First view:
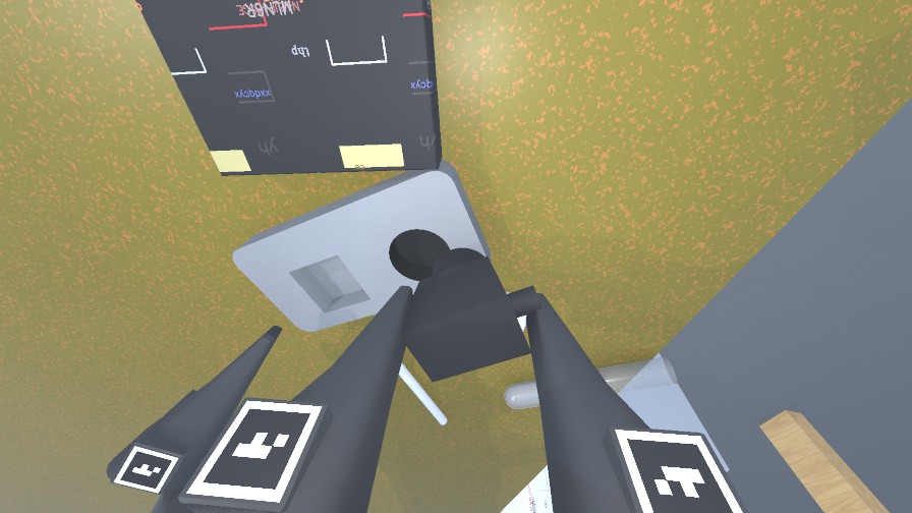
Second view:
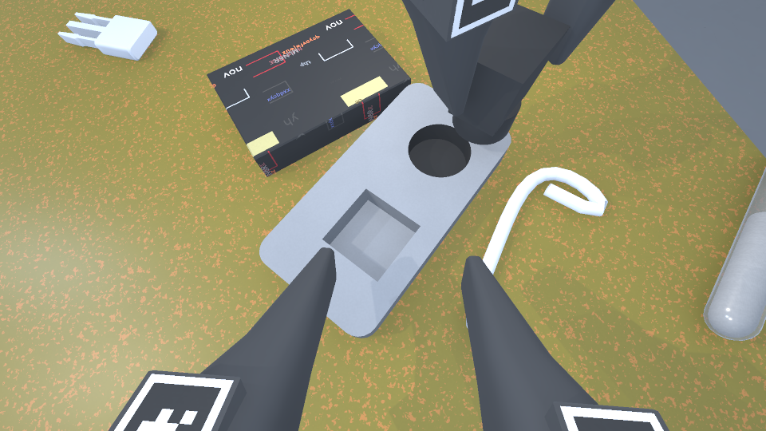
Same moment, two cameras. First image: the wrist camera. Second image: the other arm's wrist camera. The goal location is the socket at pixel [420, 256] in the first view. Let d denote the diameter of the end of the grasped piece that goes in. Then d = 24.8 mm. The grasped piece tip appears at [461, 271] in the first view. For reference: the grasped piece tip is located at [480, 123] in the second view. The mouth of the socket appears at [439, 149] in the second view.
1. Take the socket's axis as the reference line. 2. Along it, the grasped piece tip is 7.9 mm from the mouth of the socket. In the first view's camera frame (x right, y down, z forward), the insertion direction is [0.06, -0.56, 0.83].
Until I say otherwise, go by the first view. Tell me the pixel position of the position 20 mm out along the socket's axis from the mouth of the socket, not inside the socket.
[412, 285]
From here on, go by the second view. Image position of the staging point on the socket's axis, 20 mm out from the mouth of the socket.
[445, 121]
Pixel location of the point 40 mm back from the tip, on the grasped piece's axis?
[512, 38]
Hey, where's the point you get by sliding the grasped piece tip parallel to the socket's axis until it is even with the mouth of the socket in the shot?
[476, 134]
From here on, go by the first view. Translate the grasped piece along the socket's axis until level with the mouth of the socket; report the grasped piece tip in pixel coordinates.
[462, 261]
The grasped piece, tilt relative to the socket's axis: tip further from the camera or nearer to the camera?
Further
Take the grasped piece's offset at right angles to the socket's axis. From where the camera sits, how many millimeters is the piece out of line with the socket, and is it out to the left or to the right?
18.9 mm, to the right
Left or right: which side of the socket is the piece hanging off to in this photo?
right
